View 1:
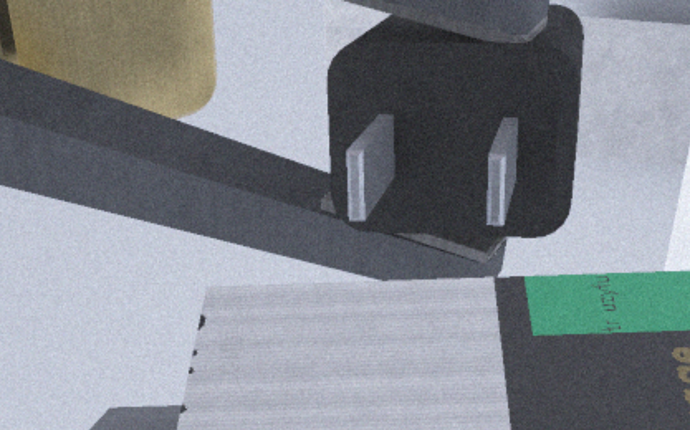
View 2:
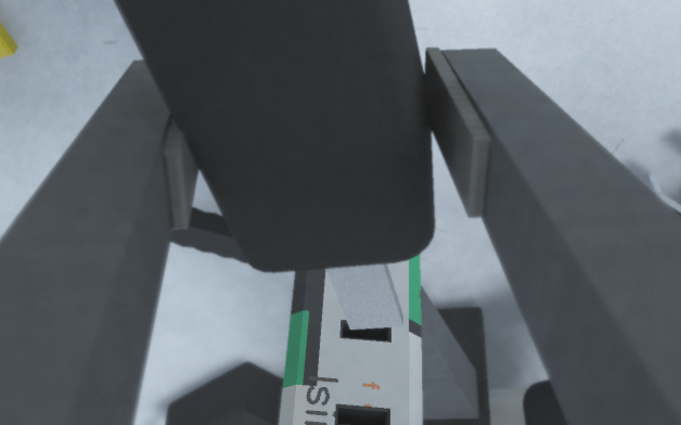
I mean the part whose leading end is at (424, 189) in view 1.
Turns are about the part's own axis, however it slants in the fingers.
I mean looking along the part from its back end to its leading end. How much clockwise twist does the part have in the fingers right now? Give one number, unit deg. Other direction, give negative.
+8
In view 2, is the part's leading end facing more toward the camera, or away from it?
away
